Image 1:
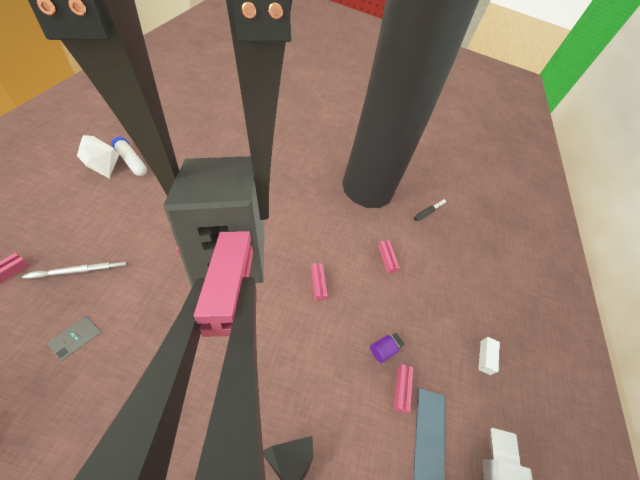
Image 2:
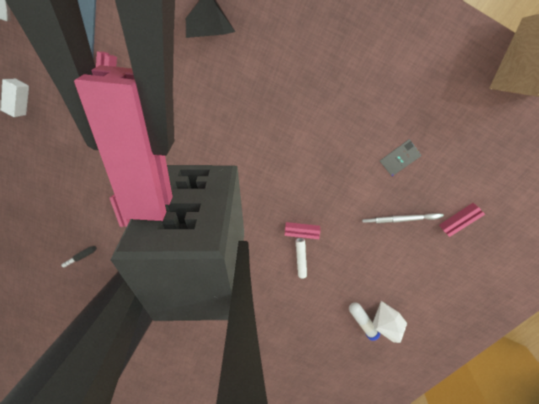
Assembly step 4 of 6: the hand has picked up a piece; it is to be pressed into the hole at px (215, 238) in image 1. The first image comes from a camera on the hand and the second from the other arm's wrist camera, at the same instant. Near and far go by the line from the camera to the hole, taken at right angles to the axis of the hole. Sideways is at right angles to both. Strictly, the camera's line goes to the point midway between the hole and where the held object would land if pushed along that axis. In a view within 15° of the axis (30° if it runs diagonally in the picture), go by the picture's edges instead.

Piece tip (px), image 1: (237, 242)
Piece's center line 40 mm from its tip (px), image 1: (217, 321)
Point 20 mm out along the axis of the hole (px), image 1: (208, 269)
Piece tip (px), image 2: (149, 207)
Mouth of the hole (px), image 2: (180, 215)
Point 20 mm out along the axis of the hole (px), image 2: (164, 168)
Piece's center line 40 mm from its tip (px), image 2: (116, 83)
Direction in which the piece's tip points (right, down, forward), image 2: [-0.11, 0.75, 0.65]
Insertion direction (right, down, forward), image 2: [-0.02, 0.72, 0.70]
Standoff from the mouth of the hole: 3.6 mm
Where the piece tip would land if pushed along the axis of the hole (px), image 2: (152, 214)
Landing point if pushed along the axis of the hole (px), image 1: (237, 237)
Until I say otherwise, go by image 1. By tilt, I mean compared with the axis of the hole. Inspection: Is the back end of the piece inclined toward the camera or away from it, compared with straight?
The back end is inclined 4° away from the camera.
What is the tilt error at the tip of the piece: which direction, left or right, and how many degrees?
Right, 4°
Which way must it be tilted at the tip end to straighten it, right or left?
left
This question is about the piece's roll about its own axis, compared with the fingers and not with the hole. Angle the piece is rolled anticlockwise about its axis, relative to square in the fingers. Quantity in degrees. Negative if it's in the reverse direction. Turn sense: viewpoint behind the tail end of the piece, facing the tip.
0
